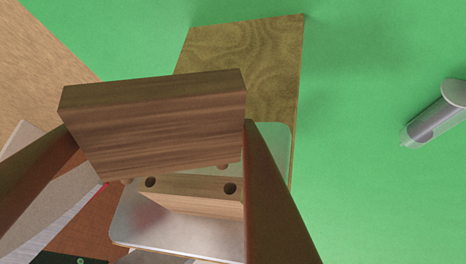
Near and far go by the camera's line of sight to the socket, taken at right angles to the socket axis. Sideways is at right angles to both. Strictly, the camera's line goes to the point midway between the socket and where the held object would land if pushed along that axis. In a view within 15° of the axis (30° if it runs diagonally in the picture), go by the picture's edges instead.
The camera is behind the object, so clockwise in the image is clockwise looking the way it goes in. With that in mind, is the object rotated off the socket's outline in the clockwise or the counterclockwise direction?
It's rotated off in the counterclockwise direction.

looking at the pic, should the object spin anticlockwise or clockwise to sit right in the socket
clockwise

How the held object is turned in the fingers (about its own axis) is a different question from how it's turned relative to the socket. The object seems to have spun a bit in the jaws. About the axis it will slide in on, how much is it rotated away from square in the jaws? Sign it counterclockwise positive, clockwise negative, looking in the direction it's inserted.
13°

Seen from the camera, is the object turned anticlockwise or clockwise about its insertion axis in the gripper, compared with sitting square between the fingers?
Anticlockwise

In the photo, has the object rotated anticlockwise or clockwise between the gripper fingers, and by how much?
It has rotated 13° anticlockwise between the fingers.

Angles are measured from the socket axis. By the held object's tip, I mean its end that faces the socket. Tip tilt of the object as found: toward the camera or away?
As found, the tip is tilted 9° away from the camera.

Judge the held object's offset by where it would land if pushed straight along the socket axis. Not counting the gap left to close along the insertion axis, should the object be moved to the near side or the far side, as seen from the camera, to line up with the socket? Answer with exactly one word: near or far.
near

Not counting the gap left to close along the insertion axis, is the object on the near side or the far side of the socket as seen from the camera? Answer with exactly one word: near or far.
far

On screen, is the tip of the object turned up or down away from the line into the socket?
down

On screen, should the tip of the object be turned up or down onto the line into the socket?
up

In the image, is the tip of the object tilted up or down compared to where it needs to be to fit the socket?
down
